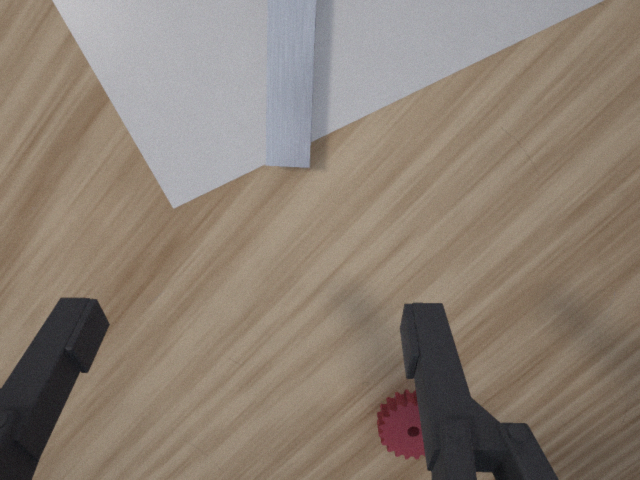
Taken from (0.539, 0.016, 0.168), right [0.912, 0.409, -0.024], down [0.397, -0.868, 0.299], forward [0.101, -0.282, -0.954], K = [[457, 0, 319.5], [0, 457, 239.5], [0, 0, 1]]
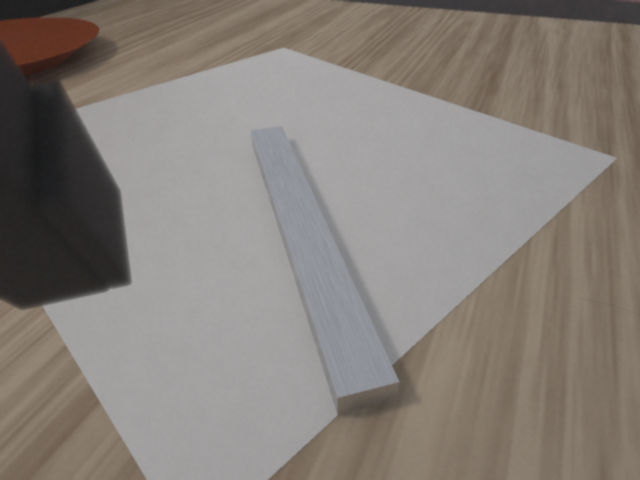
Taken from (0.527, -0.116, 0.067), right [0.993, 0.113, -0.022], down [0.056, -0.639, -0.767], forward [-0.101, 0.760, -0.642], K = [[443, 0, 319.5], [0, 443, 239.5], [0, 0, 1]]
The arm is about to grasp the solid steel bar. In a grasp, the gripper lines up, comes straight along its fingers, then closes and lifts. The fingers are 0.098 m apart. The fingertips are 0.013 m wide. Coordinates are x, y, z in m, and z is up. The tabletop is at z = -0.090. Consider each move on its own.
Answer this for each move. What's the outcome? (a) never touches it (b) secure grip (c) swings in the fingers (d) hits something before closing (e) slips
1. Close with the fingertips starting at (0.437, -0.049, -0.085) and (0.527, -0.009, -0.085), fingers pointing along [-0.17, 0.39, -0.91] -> d
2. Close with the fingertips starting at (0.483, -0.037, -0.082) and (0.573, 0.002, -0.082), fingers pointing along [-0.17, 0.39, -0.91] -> c
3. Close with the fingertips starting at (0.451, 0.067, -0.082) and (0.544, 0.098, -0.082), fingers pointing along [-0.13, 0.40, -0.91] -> b
